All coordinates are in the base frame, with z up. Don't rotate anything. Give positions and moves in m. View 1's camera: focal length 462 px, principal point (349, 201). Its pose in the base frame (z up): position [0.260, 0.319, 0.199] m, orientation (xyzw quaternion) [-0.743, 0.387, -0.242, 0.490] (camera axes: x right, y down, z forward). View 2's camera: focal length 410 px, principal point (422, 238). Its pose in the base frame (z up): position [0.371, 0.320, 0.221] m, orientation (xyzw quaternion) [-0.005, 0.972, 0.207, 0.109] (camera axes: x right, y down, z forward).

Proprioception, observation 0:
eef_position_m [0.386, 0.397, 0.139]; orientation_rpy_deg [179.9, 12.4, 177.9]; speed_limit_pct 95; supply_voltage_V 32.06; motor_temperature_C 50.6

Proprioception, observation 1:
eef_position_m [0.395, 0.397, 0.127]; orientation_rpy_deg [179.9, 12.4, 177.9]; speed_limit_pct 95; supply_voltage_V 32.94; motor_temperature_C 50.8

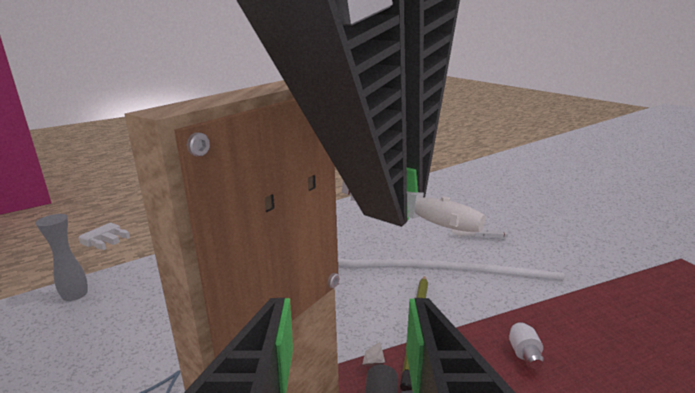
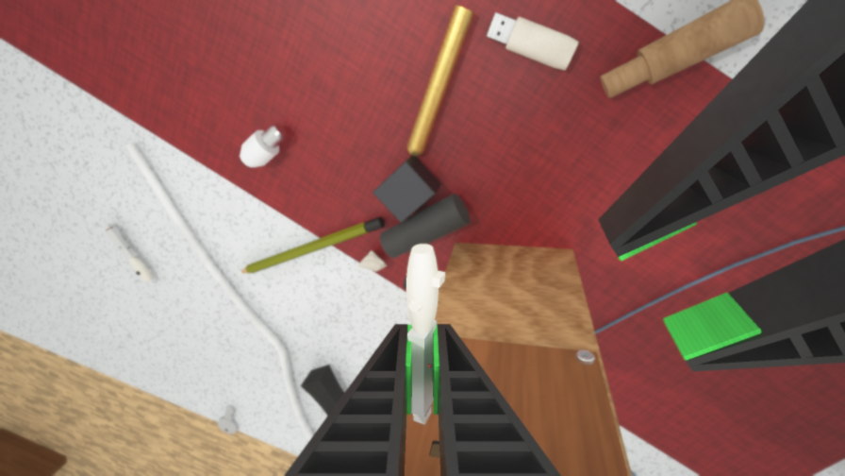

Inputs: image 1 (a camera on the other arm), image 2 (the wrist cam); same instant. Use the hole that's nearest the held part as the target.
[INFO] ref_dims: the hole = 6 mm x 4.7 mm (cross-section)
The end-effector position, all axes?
[0.395, 0.397, 0.127]

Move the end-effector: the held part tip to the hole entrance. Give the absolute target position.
[0.390, 0.410, 0.127]

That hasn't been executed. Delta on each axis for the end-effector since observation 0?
[0.009, 0.000, -0.012]
